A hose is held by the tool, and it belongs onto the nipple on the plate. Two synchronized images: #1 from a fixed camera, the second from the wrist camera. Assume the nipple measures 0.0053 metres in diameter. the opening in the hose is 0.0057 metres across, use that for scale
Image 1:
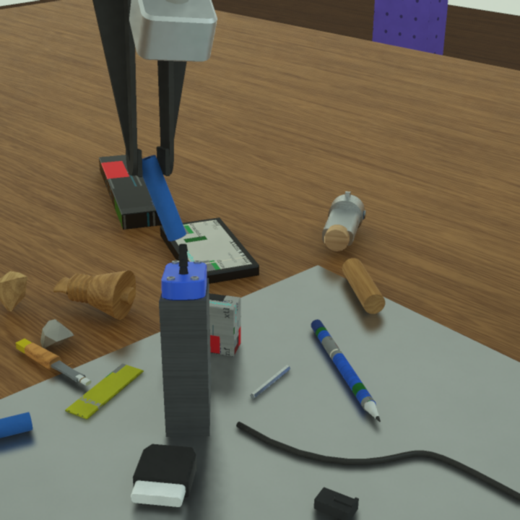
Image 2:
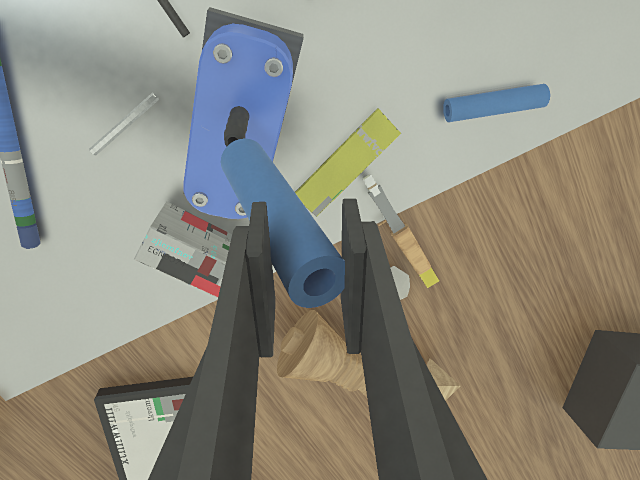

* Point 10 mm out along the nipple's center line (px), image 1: [182, 226]
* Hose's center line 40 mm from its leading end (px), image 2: [304, 257]
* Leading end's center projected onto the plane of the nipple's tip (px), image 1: [177, 243]
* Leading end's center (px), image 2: [242, 159]
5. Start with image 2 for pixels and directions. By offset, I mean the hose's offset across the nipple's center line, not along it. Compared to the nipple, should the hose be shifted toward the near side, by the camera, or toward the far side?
Toward the near side, 2 mm.
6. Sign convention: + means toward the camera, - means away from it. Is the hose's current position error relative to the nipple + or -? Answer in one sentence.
The error is -.
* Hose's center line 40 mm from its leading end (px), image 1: [150, 170]
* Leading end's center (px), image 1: [177, 237]
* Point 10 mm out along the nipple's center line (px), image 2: [228, 160]
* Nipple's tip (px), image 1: [183, 244]
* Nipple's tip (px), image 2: [233, 141]
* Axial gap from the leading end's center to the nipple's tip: 4 mm
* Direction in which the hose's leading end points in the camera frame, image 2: [-0.38, -0.56, 0.74]
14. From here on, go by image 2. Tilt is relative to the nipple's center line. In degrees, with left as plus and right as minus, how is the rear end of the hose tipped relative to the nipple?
-20°
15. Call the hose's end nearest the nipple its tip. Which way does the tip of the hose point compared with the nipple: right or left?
Left
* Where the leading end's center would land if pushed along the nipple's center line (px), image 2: [244, 152]
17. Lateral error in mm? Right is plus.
3 mm
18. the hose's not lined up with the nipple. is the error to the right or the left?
to the right
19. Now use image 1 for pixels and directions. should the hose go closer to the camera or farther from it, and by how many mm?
closer to the camera, 2 mm
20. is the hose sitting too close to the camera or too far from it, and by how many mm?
too far from the camera, 2 mm
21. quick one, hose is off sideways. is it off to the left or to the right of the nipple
to the left
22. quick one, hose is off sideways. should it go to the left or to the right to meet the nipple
to the right
